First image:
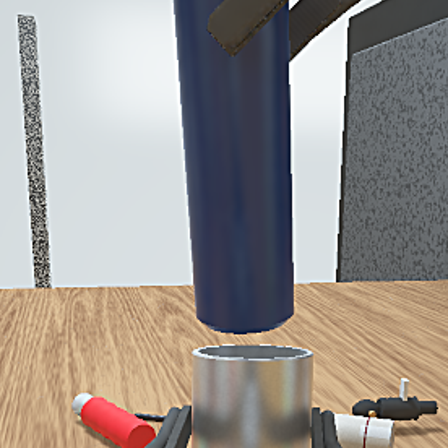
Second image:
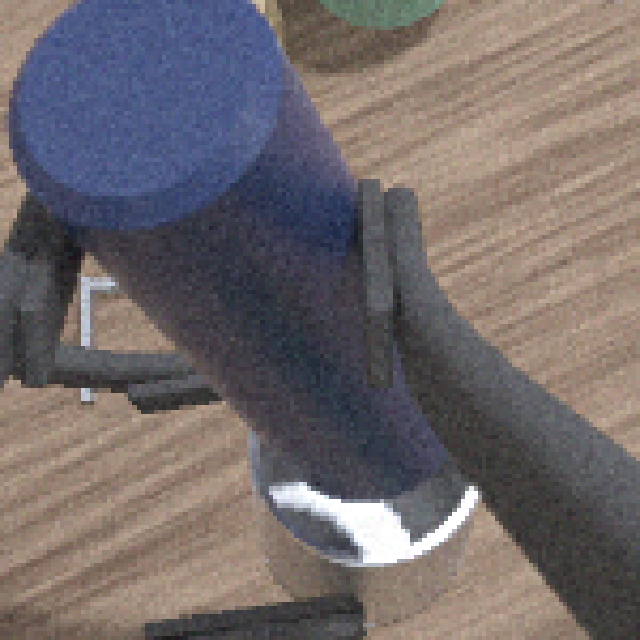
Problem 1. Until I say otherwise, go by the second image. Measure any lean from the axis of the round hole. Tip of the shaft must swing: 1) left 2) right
1
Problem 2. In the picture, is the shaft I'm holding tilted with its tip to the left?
No
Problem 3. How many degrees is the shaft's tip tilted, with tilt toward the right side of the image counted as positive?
14°
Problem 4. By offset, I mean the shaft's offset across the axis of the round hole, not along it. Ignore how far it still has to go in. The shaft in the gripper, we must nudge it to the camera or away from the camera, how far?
To the camera, 2.0 mm.
